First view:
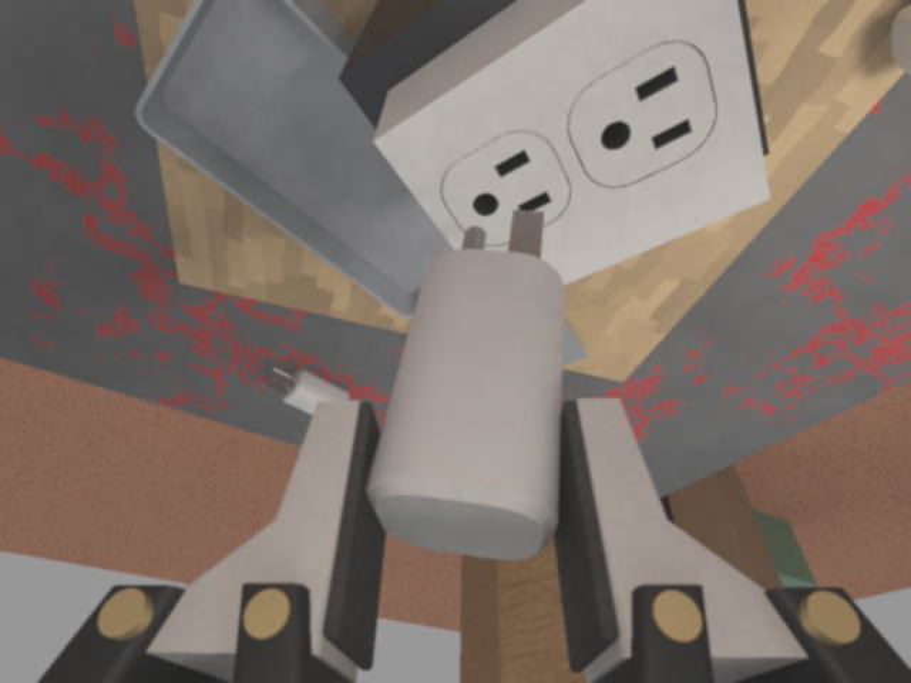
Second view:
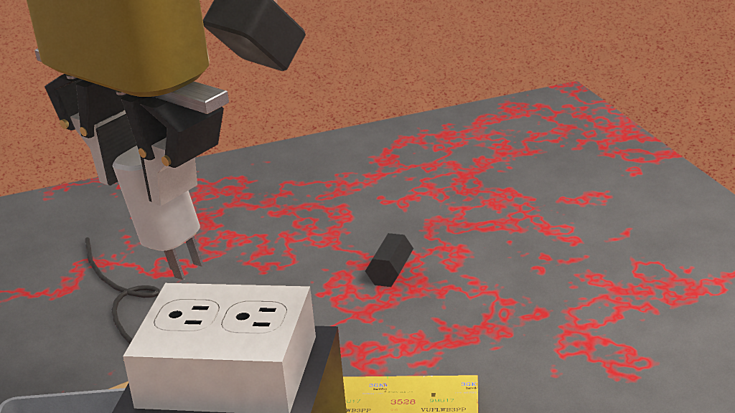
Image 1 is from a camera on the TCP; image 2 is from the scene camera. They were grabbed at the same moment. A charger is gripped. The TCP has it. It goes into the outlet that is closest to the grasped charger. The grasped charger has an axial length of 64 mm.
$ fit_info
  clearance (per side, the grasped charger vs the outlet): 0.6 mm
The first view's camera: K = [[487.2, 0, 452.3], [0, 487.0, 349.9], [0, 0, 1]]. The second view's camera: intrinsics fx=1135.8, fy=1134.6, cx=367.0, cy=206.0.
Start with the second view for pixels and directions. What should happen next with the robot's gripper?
Tilt the charger's back end 8° right and 3° toward the camera, pivoting on its leading end. Turn it 30° counterclockwise, as seen from its back end. Move the charger 2 mm left and 4 mm toward the camera. Then slide it straight in.
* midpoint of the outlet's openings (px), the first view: (505, 194)
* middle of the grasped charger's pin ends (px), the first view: (502, 235)
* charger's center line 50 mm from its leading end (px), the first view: (472, 439)
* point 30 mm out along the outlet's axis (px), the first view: (511, 267)
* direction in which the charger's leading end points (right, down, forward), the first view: [0.16, -0.79, 0.60]
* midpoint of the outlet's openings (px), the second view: (186, 314)
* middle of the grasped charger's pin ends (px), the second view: (182, 270)
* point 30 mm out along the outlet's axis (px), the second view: (177, 263)
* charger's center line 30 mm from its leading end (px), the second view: (164, 217)
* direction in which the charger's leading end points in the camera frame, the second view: [0.22, 0.87, 0.44]
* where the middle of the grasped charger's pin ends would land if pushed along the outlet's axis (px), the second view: (189, 310)
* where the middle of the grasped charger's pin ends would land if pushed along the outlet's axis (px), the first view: (498, 180)
